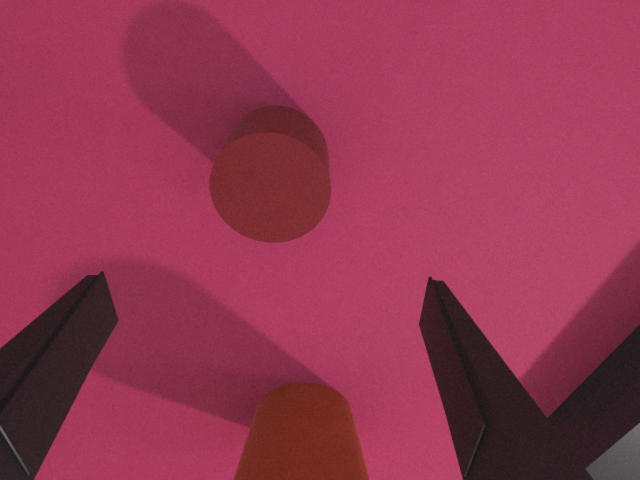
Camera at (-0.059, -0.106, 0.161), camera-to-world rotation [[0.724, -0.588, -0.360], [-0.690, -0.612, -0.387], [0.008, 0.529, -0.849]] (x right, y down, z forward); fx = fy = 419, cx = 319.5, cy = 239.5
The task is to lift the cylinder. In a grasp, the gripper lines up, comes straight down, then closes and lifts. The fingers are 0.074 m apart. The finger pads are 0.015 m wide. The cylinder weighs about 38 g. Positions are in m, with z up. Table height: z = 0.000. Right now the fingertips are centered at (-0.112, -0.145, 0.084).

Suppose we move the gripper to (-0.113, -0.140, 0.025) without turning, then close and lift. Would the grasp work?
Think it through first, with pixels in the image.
Open fingertips: (166, 183) and (375, 187)
Their height above the table: 0.025 m
Way in: clear.
The fingers overlap it by 0.008 m from their tips.
Width at the pads: 0.040 m
Once gripped, the pads press on it head-on.
Weight: about 38 g
Center of mass: (274, 172), 0.001 m horizontally from the middle of where it's gripped
The pads can hold that.
Answer: Yes.

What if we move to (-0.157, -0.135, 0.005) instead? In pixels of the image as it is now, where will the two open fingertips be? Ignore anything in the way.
(110, 221) and (285, 224)

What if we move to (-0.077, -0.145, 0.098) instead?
(186, 241) and (600, 248)

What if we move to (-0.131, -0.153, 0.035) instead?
(159, 251) and (364, 255)

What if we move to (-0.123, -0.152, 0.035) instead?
(168, 235) and (378, 239)

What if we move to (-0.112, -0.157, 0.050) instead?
(189, 249) and (422, 253)

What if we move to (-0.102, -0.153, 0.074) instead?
(176, 270) and (464, 275)

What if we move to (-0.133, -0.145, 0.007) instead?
(160, 204) and (340, 207)

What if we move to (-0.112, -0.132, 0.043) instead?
(128, 188) and (370, 193)
